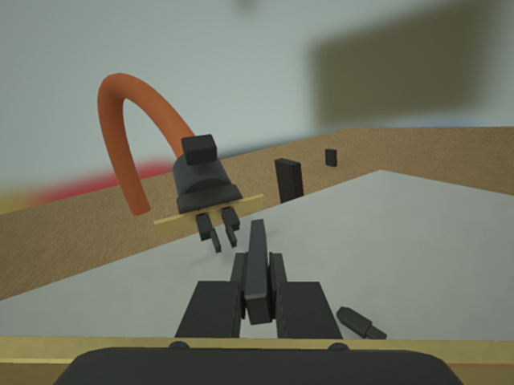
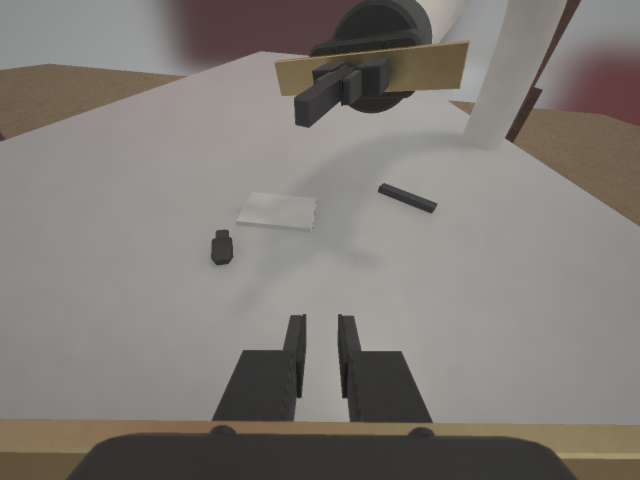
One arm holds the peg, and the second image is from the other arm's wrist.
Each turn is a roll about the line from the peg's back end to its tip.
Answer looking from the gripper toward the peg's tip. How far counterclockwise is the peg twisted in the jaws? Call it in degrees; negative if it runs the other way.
+10.1
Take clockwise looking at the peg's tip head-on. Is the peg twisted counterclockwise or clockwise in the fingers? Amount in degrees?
10.1° clockwise
